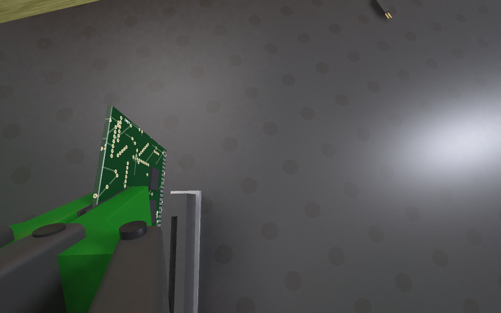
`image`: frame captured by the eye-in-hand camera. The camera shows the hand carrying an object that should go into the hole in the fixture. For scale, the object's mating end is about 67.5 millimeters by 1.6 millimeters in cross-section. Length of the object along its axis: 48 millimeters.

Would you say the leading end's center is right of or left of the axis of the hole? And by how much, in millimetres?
2.6 mm left
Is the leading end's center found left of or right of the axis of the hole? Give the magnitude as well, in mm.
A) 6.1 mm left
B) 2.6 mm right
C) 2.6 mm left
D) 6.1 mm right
C
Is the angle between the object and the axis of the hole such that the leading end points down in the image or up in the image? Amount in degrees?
5° down
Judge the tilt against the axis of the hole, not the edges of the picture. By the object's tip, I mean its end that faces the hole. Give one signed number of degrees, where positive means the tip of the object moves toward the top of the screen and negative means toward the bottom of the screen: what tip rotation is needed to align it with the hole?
5
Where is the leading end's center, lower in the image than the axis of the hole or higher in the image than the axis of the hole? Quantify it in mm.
36.1 mm higher
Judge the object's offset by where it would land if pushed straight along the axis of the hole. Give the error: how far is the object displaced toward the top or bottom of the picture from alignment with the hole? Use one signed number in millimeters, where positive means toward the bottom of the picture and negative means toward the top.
-36.1 mm
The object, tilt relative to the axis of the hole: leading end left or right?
Right
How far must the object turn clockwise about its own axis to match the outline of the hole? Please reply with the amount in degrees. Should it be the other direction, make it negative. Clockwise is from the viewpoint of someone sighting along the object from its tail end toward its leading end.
0
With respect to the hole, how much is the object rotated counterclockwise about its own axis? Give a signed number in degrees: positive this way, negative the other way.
0
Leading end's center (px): (159, 217)
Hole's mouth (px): (171, 281)
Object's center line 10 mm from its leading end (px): (151, 217)
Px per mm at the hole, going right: 1.9
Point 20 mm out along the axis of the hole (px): (160, 297)
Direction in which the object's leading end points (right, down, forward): [-0.02, 0.27, 0.96]
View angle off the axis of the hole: 22°
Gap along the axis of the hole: 21.6 mm
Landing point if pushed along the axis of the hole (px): (171, 213)
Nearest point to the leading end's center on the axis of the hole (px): (159, 298)
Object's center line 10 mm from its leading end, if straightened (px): (152, 219)
